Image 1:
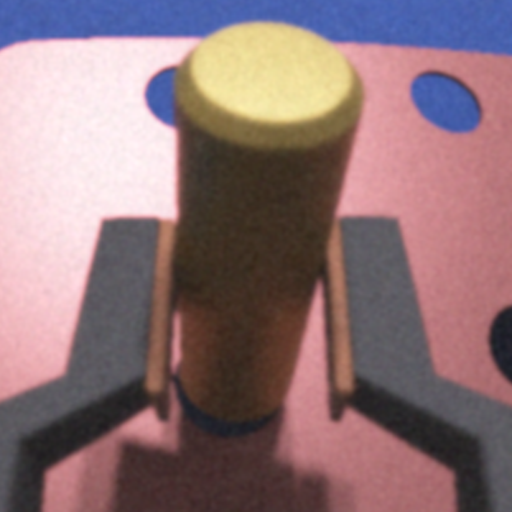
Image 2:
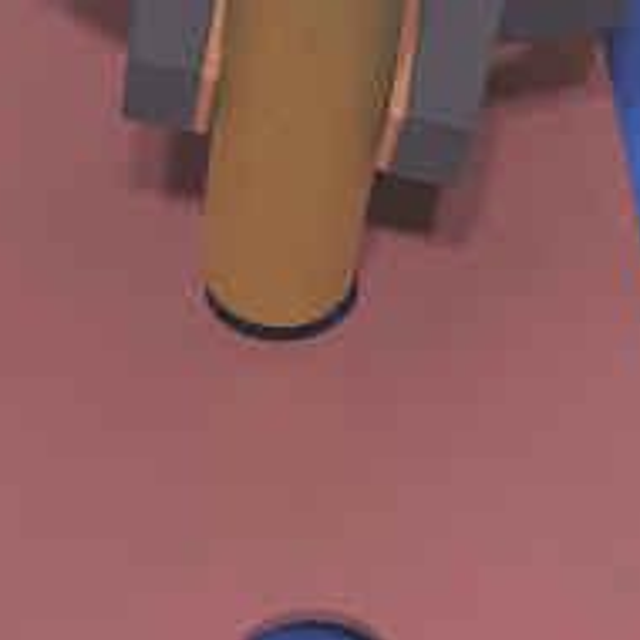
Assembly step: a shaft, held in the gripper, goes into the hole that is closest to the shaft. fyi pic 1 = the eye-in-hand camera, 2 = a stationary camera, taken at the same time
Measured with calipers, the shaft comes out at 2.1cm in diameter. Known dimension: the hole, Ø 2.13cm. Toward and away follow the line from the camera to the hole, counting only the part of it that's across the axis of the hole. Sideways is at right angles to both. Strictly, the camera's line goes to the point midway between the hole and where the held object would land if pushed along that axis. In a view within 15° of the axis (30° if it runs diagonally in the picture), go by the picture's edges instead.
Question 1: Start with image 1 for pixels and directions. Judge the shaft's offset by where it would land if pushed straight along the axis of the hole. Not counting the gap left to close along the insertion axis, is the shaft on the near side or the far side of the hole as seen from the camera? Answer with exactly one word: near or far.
far
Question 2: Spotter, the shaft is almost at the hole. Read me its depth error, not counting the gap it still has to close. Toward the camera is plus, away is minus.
-1.1 mm
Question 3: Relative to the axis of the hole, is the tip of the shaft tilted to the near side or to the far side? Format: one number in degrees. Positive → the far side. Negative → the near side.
-6
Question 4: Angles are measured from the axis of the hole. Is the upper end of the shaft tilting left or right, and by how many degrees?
Left, 11 degrees
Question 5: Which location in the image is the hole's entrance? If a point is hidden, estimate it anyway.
[229, 383]
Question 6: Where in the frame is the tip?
[236, 373]
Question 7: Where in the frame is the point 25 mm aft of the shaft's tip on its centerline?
[245, 299]
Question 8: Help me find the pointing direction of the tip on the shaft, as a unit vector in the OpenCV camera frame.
[-0.07, 0.60, 0.80]
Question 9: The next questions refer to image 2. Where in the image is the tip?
[275, 271]
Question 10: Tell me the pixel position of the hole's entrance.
[282, 286]
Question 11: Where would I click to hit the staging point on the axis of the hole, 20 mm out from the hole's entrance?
[280, 172]
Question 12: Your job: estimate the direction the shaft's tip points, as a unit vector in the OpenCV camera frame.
[-0.07, 0.41, 0.91]
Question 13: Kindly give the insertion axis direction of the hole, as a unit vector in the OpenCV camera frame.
[0.02, 0.57, 0.82]
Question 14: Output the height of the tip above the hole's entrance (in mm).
3.4
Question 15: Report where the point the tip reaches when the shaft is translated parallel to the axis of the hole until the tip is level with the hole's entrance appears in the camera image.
[276, 290]
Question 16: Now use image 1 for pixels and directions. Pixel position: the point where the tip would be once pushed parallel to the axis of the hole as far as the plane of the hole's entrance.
[233, 379]
